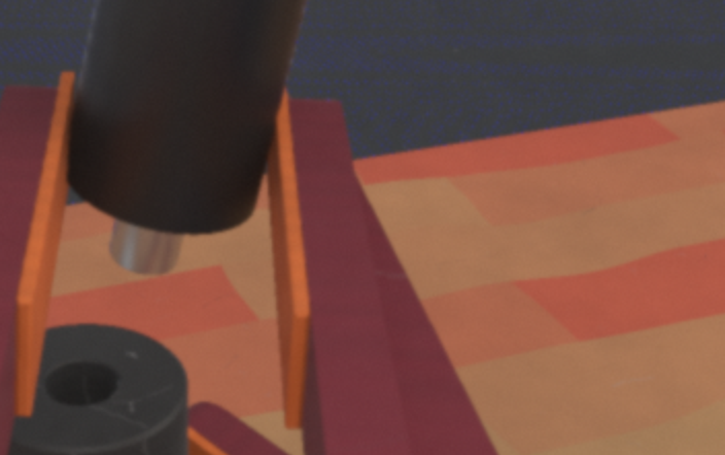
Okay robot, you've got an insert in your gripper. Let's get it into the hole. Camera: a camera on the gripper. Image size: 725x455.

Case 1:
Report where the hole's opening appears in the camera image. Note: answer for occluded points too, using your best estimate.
[81, 381]
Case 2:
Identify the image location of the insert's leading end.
[142, 256]
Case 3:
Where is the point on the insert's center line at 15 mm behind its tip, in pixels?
[174, 115]
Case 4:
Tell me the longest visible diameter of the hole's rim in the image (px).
75
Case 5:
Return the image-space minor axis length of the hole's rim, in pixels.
44
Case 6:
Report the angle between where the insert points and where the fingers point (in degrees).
91
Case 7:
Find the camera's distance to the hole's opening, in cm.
16.9 cm
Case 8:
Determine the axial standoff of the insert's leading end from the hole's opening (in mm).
14.8
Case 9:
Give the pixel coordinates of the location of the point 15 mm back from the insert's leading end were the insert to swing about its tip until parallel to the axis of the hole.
[141, 113]
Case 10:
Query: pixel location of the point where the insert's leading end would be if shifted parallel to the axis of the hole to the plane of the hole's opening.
[143, 390]
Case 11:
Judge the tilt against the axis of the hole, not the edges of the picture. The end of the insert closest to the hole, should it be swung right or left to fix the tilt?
It should be swung right.
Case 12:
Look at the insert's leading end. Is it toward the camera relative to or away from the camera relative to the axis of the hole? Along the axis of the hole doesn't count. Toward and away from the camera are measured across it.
Toward
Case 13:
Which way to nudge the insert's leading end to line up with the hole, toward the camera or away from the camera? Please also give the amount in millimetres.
1.7 mm away
